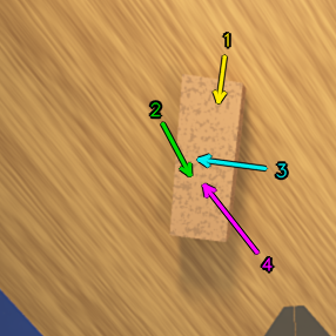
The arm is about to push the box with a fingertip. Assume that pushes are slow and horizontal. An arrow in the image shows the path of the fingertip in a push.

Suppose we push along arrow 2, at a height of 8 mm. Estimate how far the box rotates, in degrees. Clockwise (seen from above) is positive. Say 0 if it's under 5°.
-13
